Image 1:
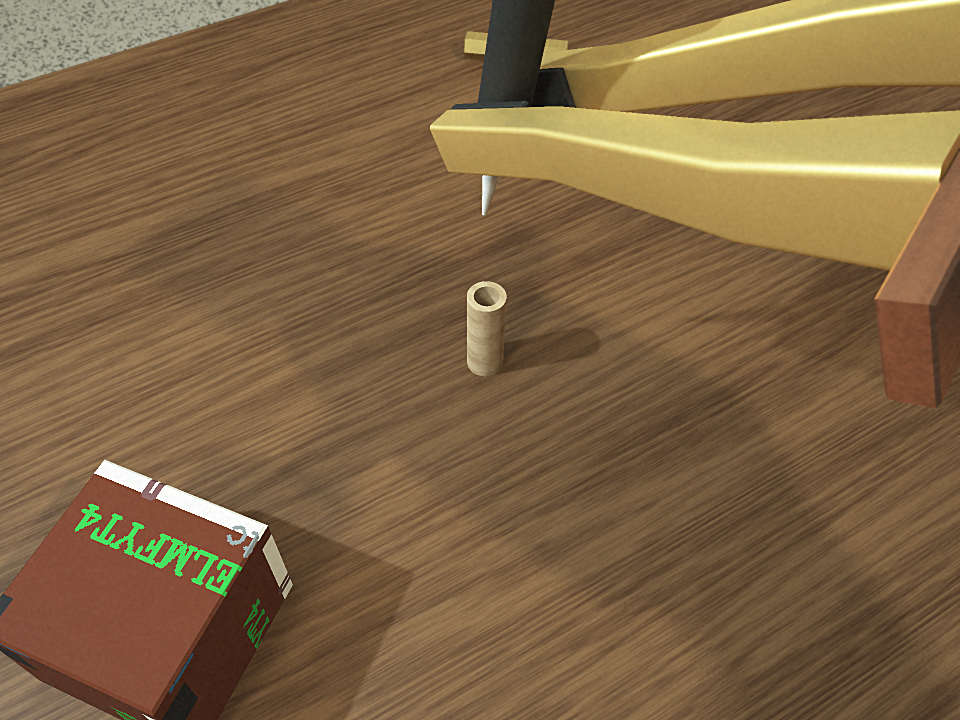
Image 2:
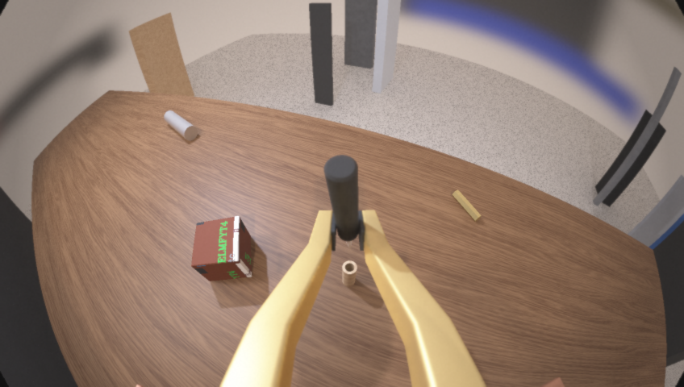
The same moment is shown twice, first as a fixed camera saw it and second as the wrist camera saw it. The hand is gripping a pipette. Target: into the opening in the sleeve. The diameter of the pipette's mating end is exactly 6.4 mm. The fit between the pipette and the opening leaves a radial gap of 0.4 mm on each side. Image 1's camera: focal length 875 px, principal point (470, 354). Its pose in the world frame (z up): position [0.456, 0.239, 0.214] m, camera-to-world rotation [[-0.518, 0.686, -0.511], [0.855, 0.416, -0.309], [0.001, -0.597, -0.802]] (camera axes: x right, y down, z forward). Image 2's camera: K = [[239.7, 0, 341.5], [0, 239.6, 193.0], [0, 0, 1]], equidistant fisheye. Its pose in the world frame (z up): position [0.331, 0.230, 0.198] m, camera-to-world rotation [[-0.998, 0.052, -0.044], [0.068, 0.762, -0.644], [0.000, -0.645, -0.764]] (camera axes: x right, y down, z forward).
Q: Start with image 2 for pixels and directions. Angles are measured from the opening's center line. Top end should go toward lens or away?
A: away

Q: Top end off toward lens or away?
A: toward

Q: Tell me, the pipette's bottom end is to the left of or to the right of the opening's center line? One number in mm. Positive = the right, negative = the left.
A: -0.8

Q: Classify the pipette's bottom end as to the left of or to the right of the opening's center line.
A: Left

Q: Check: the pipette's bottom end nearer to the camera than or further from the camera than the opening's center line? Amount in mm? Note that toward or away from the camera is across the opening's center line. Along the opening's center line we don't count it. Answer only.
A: 0.7 mm further

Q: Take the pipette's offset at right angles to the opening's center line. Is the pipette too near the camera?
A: No

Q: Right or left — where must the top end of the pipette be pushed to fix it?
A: It must be pushed to the right.

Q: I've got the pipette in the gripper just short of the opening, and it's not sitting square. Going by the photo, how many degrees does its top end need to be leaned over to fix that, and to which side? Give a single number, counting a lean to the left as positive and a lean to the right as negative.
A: -3°
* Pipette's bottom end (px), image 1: (484, 213)
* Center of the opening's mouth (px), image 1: (486, 296)
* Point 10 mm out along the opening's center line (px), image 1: (487, 271)
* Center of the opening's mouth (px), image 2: (349, 267)
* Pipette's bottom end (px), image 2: (349, 247)
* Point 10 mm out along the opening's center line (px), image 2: (350, 262)
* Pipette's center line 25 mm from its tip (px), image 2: (348, 233)
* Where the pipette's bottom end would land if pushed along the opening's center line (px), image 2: (348, 266)
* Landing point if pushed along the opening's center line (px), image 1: (482, 296)
